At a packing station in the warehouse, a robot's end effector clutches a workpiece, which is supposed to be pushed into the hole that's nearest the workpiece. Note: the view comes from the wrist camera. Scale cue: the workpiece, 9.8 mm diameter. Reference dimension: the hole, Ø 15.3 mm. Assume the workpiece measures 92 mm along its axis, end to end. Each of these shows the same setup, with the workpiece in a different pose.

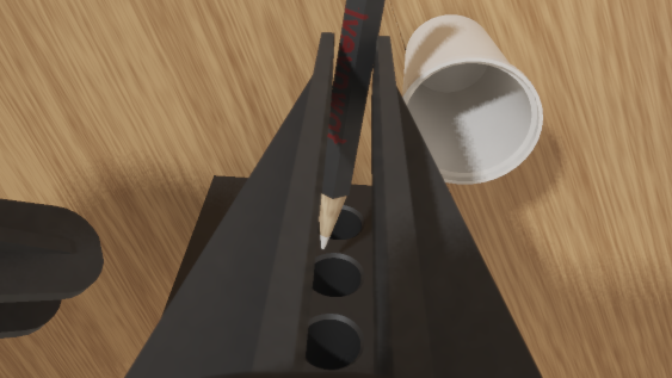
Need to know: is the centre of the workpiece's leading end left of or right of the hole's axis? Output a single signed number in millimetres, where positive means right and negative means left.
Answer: -3.7

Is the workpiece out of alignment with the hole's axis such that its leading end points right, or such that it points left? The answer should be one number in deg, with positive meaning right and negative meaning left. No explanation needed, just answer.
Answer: -5
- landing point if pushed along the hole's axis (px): [321, 273]

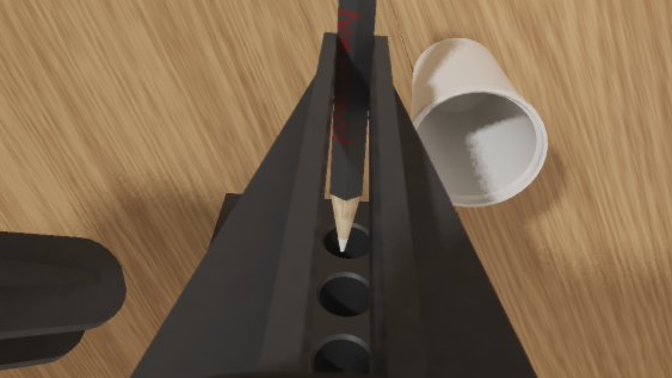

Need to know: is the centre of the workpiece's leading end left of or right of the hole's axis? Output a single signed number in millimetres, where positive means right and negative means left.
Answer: -1.7

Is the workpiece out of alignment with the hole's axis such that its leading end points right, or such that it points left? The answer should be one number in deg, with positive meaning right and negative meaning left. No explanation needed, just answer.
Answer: 0
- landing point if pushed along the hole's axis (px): [339, 299]

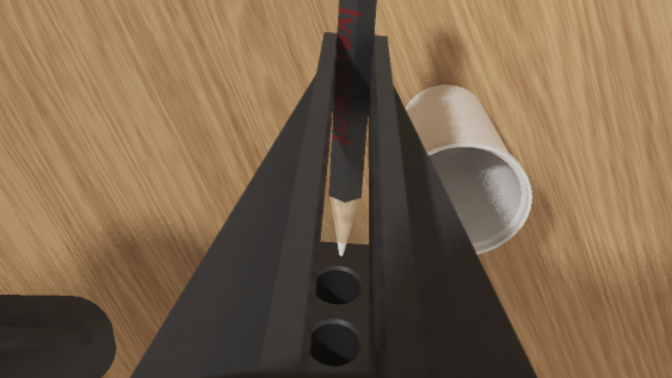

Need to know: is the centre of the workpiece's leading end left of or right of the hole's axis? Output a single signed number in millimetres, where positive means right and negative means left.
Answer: 0.4

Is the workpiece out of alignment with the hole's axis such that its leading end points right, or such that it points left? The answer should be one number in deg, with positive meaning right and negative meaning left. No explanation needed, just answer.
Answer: 0
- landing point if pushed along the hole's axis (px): [335, 342]

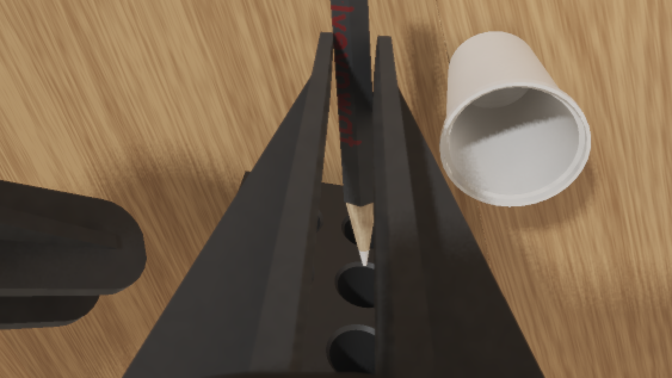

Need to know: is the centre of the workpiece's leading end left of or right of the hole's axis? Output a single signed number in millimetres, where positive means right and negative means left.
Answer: -0.9

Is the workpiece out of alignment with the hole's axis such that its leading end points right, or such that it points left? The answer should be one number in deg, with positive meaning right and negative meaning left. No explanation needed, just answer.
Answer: 11
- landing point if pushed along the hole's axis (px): [358, 297]

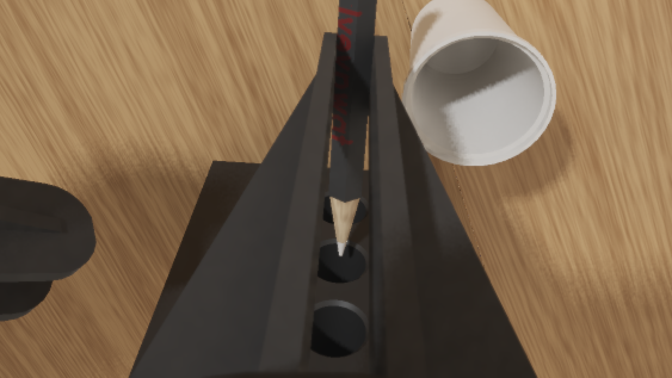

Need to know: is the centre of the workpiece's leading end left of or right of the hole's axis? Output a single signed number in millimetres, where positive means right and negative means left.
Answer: 0.6

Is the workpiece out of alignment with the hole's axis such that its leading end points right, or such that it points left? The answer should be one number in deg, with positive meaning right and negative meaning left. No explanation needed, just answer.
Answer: 0
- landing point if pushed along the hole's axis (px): [340, 255]

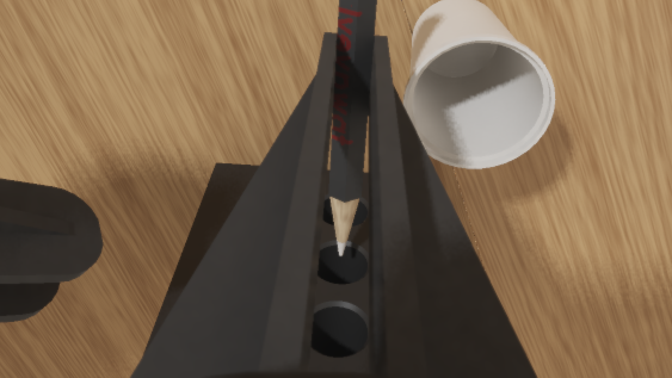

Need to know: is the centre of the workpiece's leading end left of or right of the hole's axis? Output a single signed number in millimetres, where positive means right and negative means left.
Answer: 0.0

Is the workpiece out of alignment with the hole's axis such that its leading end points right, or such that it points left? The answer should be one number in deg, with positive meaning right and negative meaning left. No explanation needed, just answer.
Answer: 0
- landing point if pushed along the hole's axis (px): [340, 261]
